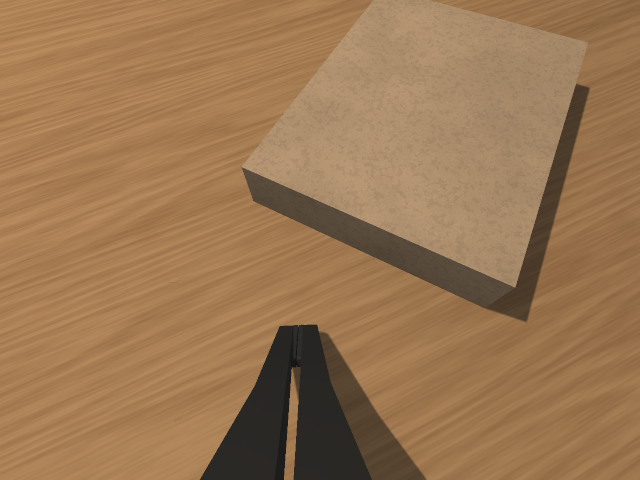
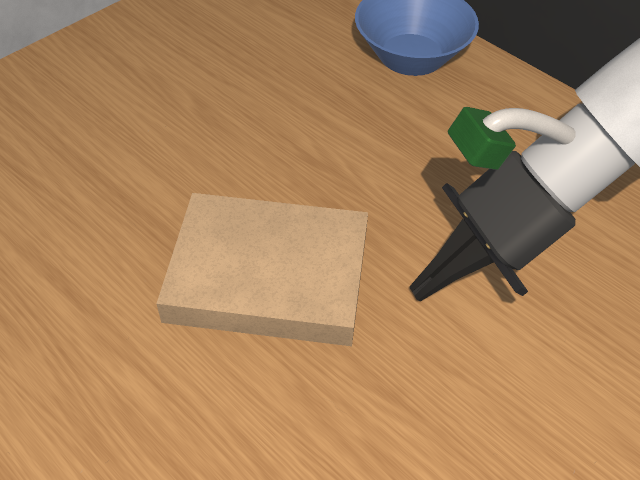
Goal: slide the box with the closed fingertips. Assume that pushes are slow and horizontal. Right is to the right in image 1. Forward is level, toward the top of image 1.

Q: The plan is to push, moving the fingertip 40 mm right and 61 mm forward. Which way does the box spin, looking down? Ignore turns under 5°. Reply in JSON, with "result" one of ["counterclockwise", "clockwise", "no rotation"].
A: {"result": "no rotation"}

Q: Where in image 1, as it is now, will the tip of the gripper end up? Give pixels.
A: [385, 199]
